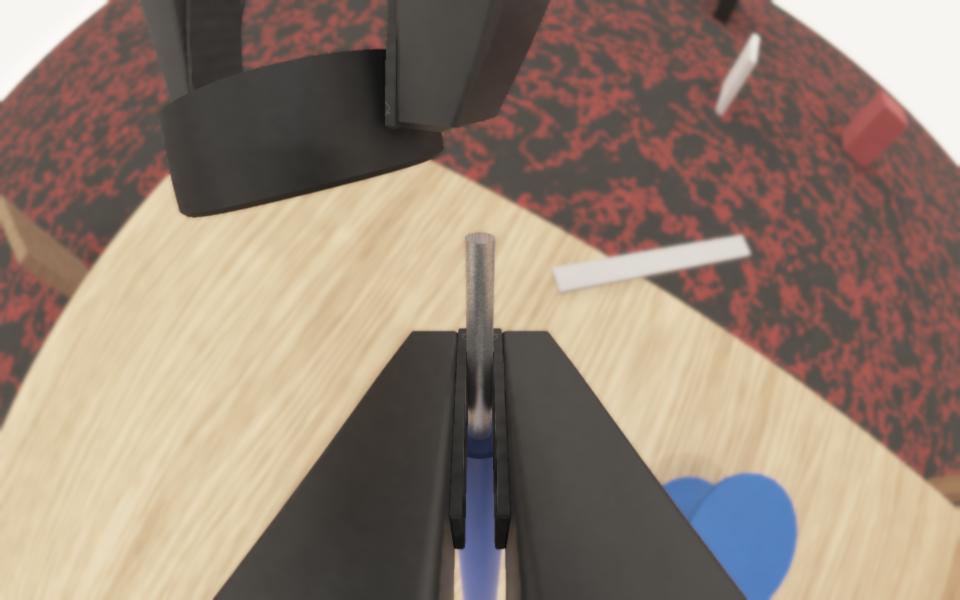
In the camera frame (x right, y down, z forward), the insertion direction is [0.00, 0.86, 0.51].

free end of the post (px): (480, 237)
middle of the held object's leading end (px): (311, 176)
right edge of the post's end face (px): (494, 236)
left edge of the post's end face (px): (464, 239)
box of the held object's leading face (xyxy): [181, 149, 444, 219]
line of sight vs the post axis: 68°
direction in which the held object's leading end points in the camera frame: [0.11, 0.89, 0.44]
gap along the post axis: 6 mm
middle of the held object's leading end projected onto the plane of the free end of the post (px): (315, 210)
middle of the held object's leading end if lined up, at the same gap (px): (480, 193)
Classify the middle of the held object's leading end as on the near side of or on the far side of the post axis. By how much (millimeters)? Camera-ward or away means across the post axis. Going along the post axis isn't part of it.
far side, 18 mm
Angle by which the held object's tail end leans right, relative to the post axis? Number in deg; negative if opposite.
-5
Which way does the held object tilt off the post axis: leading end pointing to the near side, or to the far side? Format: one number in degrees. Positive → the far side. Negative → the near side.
-6
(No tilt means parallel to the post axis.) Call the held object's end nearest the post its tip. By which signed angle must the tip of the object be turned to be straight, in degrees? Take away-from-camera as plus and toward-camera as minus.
+6°
